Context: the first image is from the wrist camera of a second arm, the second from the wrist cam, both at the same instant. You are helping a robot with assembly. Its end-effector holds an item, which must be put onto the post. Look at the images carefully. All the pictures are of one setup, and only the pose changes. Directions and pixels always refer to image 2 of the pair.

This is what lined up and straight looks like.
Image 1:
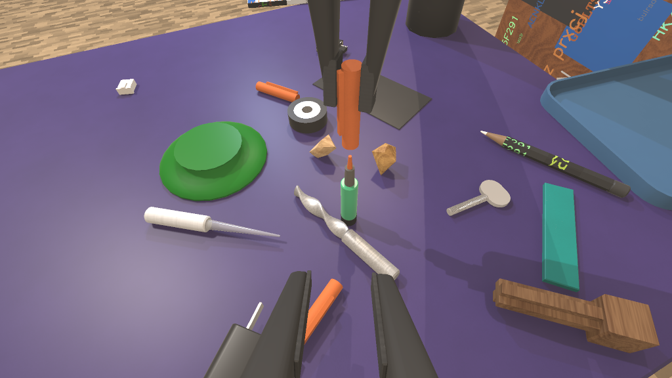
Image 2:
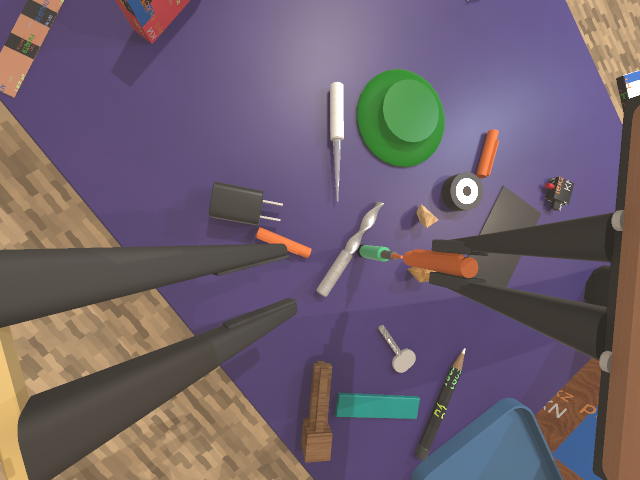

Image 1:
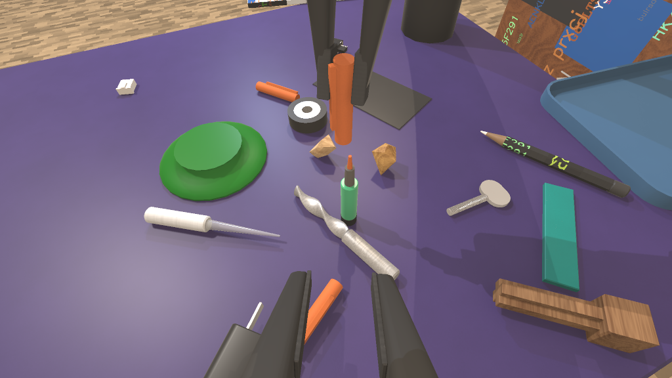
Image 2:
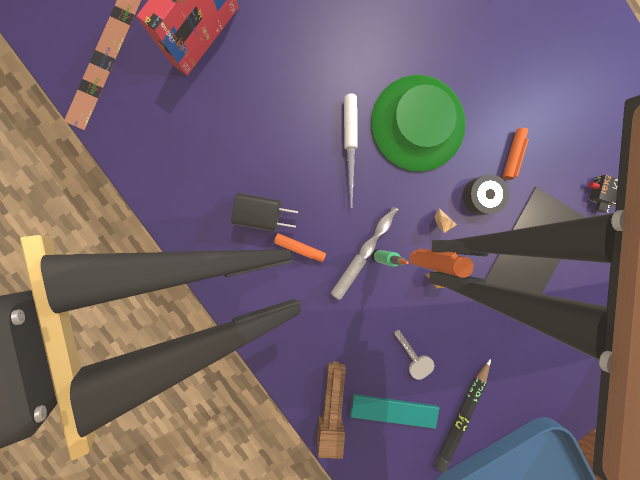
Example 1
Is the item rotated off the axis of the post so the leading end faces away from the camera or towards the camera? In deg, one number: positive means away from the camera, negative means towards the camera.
0.0
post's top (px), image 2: [407, 262]
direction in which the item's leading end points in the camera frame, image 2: [-0.05, -0.02, 1.00]
